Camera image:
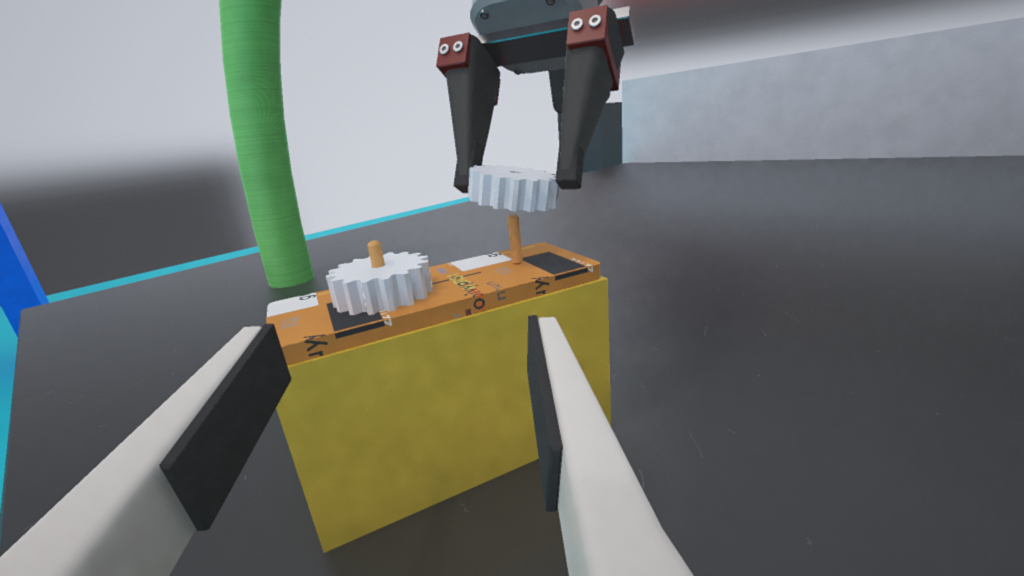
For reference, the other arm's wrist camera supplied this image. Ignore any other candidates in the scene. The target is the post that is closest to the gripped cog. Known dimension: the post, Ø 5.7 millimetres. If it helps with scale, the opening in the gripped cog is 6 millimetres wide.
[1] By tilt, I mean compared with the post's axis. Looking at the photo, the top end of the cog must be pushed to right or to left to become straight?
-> left
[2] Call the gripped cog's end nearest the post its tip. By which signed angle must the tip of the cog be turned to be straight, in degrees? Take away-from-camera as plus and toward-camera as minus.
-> -2.9°
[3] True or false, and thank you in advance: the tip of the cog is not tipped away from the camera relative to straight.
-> False
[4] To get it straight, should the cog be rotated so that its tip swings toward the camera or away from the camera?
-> Toward the camera
